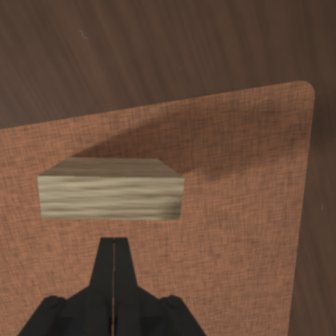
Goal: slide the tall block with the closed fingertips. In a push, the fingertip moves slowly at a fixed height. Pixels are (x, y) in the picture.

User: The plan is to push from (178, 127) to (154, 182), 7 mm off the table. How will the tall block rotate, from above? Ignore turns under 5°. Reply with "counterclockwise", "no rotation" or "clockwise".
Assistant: clockwise
